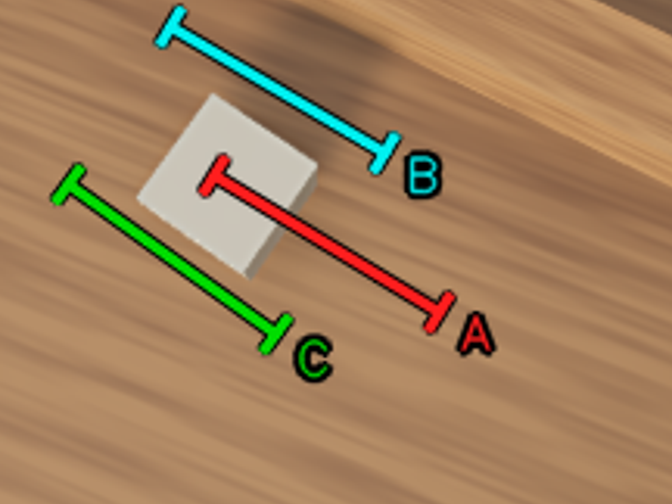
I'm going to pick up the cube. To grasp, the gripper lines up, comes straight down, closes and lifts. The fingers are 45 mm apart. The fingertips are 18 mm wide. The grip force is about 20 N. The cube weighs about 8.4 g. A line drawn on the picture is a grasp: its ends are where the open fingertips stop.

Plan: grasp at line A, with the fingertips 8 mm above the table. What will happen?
A finger hits the cube on the way in.
